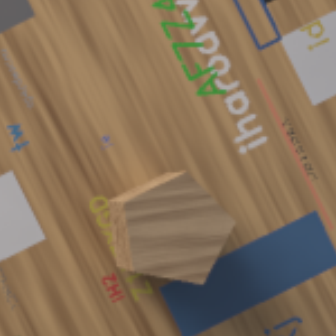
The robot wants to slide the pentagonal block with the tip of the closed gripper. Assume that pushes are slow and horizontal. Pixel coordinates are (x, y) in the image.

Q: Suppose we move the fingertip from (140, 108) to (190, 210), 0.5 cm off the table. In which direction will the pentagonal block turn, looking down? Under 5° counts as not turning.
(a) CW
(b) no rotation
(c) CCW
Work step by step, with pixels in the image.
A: In the image, it goes mostly down.
The center of mass is at (166, 228). Projected to the push's height, it's at (158, 227).
The push's line passes right of the center of mass.
Pushing down, right of the center of mass, turns it clockwise.
Answer: a
